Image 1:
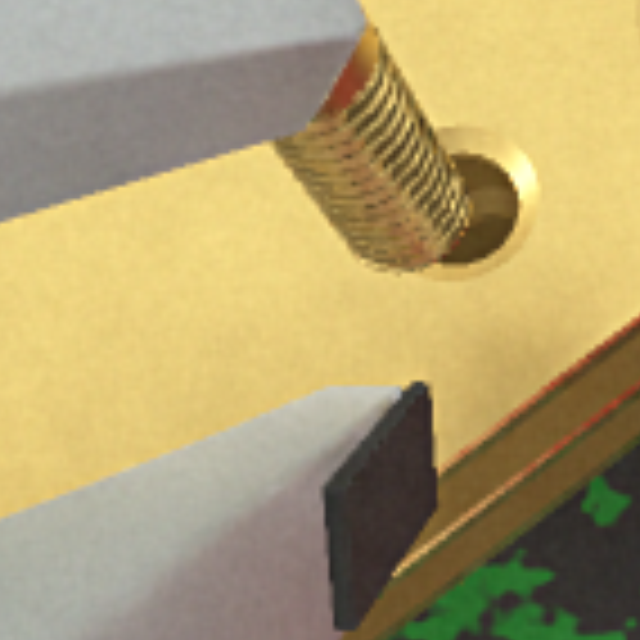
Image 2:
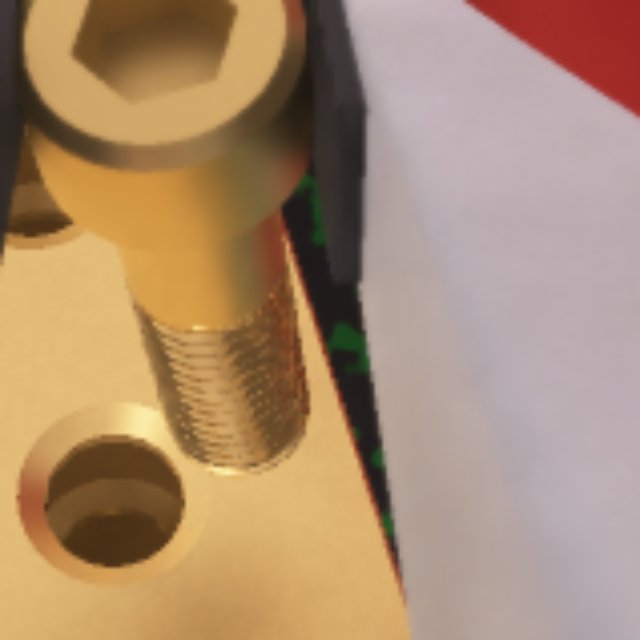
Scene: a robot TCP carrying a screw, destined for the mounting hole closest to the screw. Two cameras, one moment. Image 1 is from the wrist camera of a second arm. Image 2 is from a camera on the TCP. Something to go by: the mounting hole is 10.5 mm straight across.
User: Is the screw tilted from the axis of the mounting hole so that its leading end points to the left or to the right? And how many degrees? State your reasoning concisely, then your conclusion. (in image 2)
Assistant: Leading end at (238, 410)
30 mm back along its center line: (188, 184)
If it were straight, that would be at (253, 181)
The difference has a component of 65.3 px to the left
At about 17.68 px/mm, that's 65.3 / 17.68 = 3.7 mm
Its back end leans asin(3.7 / 30) = 7° that way, so its leading end points to the right
Final answer: 7° right

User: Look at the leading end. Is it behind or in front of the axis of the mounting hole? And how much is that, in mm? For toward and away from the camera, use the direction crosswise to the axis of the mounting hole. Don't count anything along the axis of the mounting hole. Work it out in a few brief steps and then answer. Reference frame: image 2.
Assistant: Image 2: leading end at (238, 410), mounting hole at (114, 492)
Image 1: leading end at (407, 217), mounting hole at (455, 202)
Let g be the gap along the axis, d the offset away from image 2's camera, and s the offset to the right in image 2
s ≈ 8.6 mm
In image 2 it looks 4.9 mm out along the axis: 0.39 g + 0.92 d - 0.06 s = 4.9
In image 1 it looks 0.9 mm out along the axis: 0.44 g - 0.15 d - 0.89 s = 0.9
Solving: g = 18.7 mm, d = -2.1 mm
Final answer: 2.1 mm in front

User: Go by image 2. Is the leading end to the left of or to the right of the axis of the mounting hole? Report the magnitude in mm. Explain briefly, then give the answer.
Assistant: Leading end at (238, 410), mounting hole at (114, 492)
Gap along the axis ≈ 18.7 mm
Pushed straight in, it lands at (231, 520)
Its miss has a component of 117.5 px to the right
Scale that way ≈ 13.59 px/mm
Offset = 117.5 / 13.59 = 8.6 mm
Final answer: 8.6 mm right

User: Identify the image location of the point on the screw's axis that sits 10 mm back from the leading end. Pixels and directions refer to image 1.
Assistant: (363, 149)

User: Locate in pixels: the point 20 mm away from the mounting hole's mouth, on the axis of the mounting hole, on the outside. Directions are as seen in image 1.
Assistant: (391, 102)

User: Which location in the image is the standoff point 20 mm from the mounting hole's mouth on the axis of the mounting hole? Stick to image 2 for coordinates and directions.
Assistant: (110, 371)

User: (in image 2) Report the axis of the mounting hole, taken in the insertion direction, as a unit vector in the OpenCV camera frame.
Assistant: [-0.02, 0.59, 0.80]

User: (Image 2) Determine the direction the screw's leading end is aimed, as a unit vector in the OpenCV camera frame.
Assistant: [0.10, 0.59, 0.80]

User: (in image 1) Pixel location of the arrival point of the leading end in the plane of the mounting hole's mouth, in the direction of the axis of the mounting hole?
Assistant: (466, 299)
